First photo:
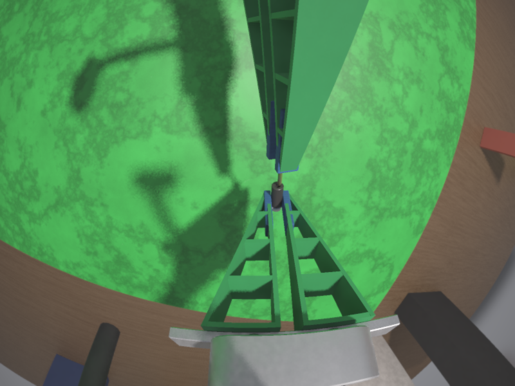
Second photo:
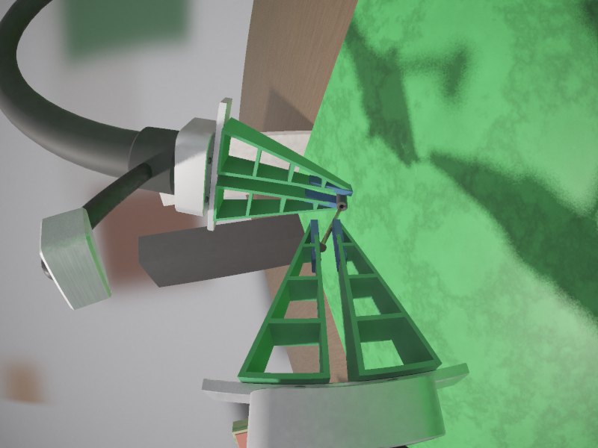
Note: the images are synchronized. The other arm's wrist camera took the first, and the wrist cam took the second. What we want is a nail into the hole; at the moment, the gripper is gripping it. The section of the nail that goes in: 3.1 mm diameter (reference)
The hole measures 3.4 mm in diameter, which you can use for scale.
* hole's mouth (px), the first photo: (277, 185)
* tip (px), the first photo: (279, 185)
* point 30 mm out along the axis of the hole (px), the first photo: (280, 151)
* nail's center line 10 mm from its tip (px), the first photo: (279, 178)
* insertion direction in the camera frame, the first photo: [0.00, 0.69, 0.73]
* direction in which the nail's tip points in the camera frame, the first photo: [0.04, 0.48, 0.88]
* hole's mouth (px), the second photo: (342, 206)
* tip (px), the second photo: (340, 208)
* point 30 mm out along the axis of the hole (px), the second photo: (342, 230)
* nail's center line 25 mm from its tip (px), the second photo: (333, 223)
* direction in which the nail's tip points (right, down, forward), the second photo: [0.34, -0.48, 0.81]
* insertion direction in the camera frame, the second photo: [0.11, -0.59, 0.80]
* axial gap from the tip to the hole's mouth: 0.2 mm
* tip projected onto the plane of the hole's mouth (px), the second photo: (340, 207)
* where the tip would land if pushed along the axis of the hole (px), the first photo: (279, 186)
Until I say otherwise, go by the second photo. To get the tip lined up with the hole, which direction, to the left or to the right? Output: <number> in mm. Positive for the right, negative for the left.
1.1
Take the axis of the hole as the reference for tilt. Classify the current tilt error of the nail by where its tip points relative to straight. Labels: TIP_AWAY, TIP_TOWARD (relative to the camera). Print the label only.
TIP_AWAY
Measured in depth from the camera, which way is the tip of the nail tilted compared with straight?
Away from the camera
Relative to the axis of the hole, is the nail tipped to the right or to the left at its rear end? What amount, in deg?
13° left
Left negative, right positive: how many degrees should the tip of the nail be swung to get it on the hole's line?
-13°
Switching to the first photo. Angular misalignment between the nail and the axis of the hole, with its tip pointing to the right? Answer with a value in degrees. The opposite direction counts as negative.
0
